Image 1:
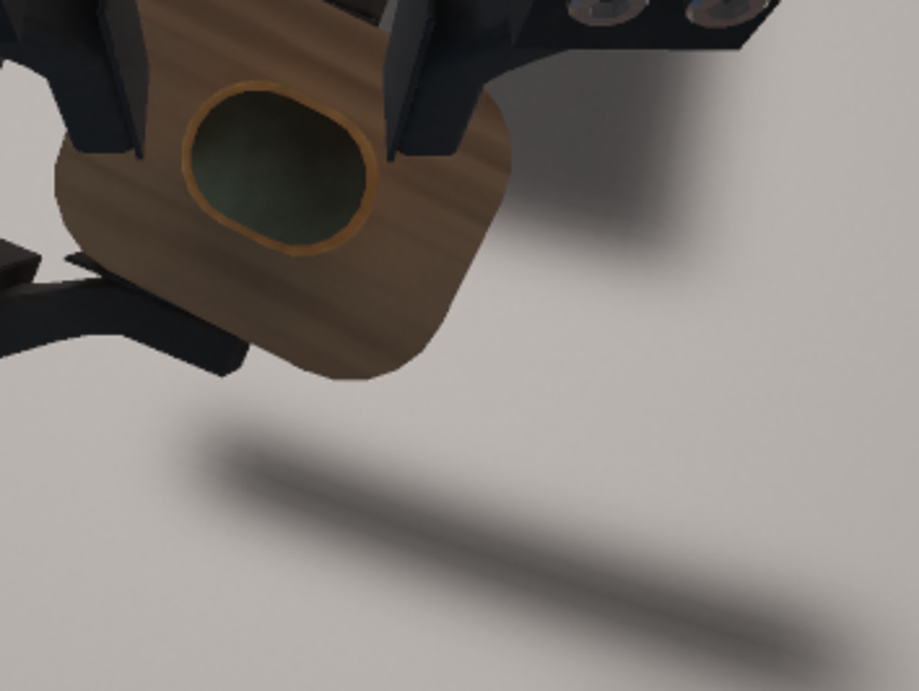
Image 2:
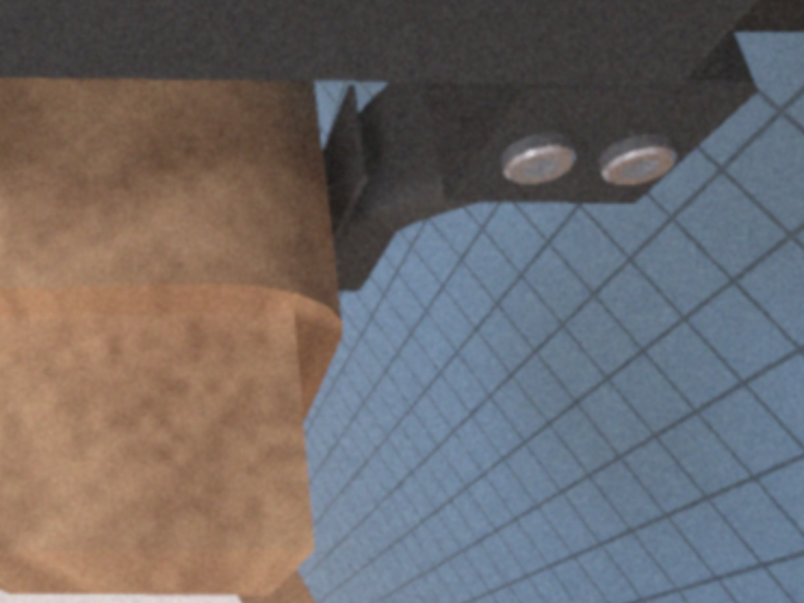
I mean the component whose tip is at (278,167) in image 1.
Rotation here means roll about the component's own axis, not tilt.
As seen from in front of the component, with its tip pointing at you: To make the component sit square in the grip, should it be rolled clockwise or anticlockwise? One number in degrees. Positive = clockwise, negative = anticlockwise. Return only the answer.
-4

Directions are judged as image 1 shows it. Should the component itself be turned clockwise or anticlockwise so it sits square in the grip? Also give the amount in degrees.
anticlockwise, 4°
